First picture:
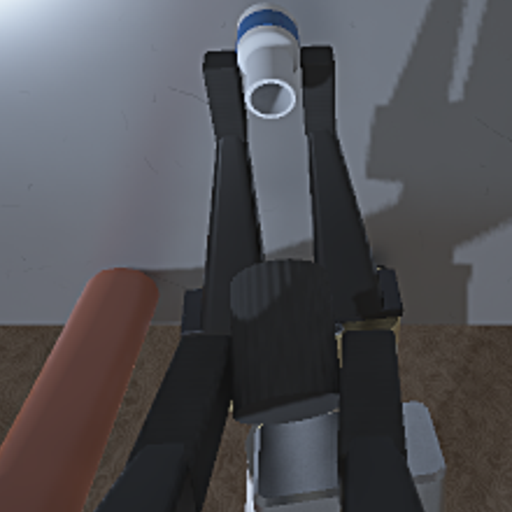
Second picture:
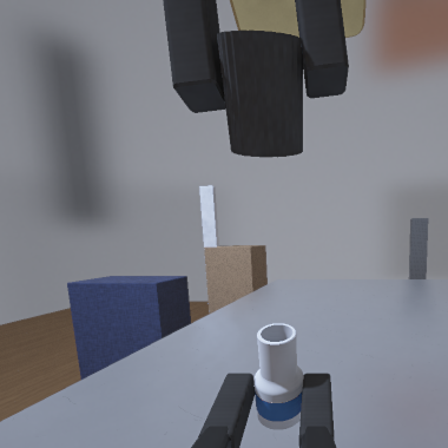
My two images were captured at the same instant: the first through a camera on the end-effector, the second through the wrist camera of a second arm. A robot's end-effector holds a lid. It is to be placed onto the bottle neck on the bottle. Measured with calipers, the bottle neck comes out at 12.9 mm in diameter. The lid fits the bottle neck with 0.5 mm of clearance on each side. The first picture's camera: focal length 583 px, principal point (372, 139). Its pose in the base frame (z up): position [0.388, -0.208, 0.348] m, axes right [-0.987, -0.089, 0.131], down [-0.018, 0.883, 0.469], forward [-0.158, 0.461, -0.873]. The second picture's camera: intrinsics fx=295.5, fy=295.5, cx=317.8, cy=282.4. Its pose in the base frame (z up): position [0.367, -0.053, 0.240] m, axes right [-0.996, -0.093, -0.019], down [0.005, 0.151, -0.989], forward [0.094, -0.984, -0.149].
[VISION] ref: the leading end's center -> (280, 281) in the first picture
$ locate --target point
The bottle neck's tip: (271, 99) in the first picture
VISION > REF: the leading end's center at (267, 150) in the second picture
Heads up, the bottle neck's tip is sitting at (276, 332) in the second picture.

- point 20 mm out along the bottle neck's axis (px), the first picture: (273, 152)
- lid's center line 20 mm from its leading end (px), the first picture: (288, 392)
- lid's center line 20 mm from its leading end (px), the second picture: (261, 53)
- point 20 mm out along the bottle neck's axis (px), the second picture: (274, 277)
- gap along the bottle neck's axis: 55 mm
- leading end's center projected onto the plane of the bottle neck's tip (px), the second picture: (276, 333)
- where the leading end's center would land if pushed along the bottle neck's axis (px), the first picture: (271, 99)
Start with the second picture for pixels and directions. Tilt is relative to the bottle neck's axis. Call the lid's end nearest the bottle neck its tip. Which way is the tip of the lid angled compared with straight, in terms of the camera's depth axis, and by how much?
Away from the camera, 9.6°
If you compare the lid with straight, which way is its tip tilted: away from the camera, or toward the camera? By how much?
Away from the camera, 9.6 degrees
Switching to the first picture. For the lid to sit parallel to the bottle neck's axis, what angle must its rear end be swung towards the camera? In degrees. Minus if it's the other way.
9.6
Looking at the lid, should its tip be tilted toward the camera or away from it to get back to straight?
away
